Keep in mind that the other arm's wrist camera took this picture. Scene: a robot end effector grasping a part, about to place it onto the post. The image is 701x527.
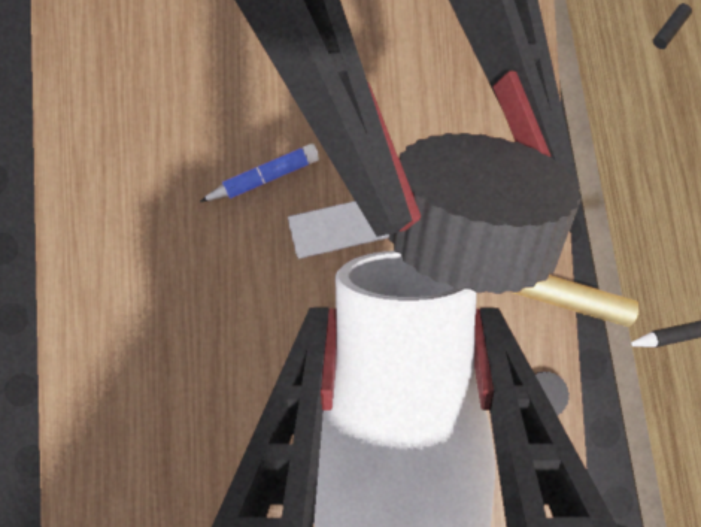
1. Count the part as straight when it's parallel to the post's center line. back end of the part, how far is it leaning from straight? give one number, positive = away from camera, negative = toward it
-14.7°

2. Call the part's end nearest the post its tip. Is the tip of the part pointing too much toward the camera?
No

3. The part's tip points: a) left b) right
a

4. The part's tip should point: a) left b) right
b

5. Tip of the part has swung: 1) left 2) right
1

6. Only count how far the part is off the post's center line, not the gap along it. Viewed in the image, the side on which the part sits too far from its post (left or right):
Right

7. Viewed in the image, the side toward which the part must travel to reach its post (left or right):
Left

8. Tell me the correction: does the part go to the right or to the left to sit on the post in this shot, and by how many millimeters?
To the left, 12.2 millimeters
